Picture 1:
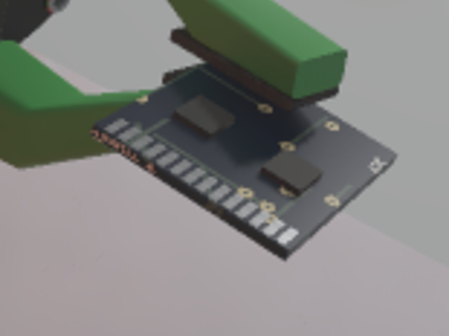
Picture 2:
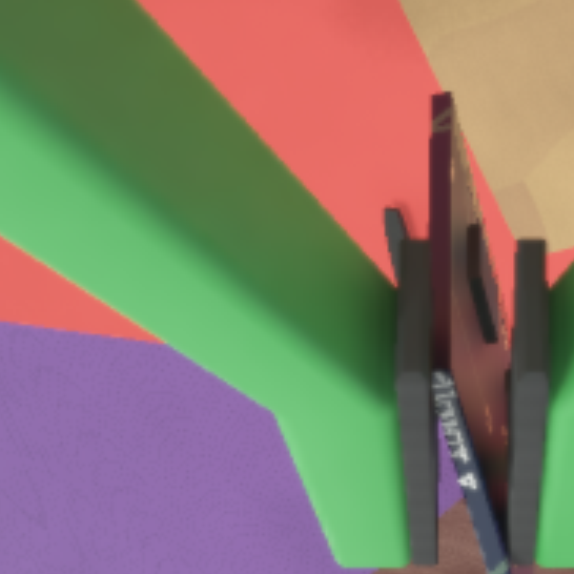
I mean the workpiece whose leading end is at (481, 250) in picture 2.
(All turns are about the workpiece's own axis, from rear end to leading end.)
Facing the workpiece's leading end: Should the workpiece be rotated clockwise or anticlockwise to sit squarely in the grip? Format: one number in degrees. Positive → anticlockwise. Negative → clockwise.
11.9

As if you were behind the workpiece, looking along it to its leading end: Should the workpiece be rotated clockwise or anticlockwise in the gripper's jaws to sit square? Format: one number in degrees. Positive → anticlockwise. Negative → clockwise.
-11.9
